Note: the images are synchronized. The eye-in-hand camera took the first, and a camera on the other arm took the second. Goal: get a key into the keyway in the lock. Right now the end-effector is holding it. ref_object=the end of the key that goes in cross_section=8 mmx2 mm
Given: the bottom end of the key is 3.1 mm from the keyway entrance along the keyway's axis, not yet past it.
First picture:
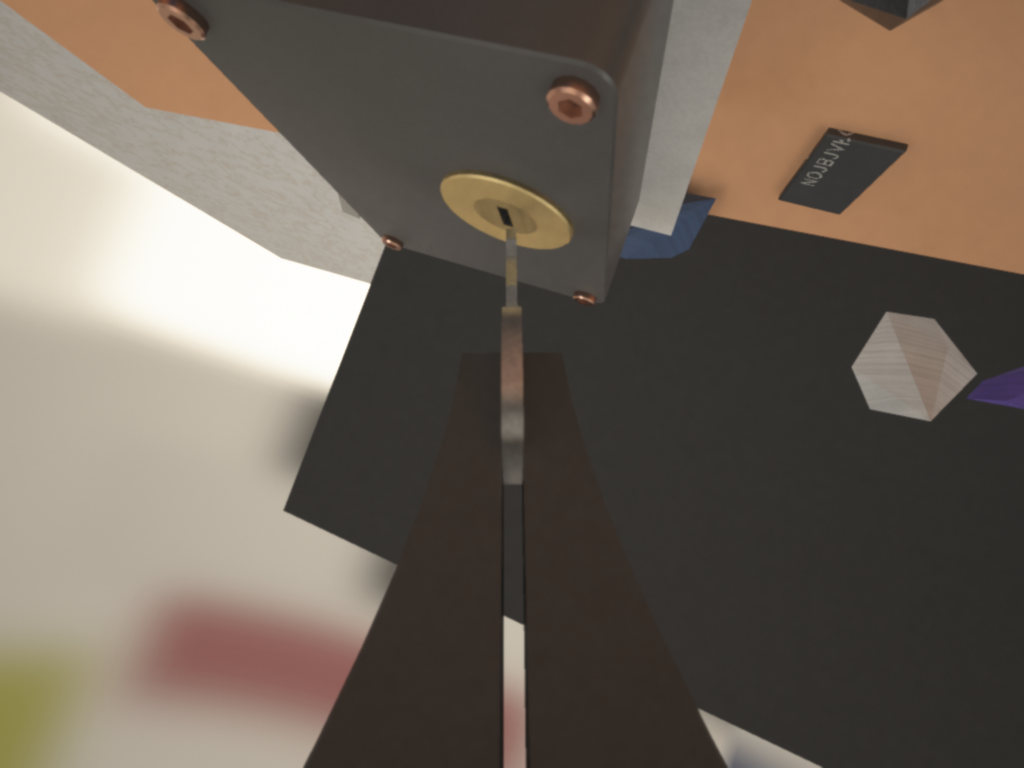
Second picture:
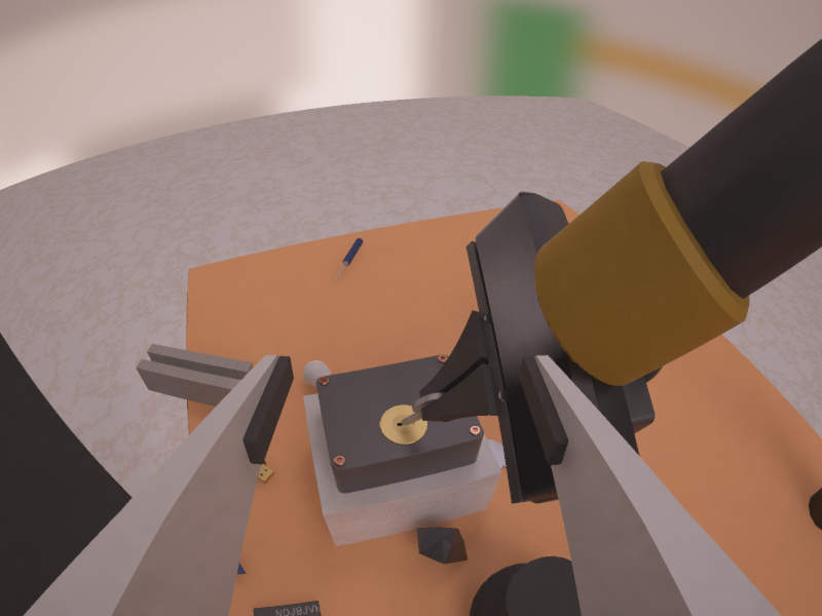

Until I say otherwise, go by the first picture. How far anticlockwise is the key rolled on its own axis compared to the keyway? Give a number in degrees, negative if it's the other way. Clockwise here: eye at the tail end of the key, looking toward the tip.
-5
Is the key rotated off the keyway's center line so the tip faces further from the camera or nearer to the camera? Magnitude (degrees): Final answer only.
further, 29°
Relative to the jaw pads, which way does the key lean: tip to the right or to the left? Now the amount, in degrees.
0°
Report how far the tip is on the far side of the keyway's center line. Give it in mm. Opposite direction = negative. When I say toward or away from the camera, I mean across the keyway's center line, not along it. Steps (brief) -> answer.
The first picture: tip at (511, 233), keyway at (505, 216)
The second picture: tip at (405, 423), keyway at (403, 423)
Let g be the gap along the axis, d the offset away from the first picture's camera, and s the offset to the right in the first picture
s ≈ 2.3 mm
In the first picture it looks 2.6 mm out along the axis: 0.93 g + 0.37 d = 2.6
In the second picture it looks 0.7 mm across the axis (right is positive): -1.0 d - 0.03 s = 0.7
Solving: g = 3.1 mm, d = -0.8 mm
=> -0.8
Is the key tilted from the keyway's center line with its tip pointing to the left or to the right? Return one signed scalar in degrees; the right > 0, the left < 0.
-14
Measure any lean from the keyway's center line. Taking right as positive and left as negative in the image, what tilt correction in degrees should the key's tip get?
14°
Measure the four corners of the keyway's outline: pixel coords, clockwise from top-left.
(496, 205), (507, 208), (513, 227), (503, 224)
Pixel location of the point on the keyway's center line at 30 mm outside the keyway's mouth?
(456, 351)
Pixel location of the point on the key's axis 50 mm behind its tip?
(512, 459)
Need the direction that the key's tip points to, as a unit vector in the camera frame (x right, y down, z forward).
[-0.01, -0.86, 0.51]
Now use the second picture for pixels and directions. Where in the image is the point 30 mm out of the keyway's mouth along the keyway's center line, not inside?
(404, 392)
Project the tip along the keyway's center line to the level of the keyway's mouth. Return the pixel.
(404, 426)
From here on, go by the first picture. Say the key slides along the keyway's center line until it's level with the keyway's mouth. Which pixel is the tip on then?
(516, 219)
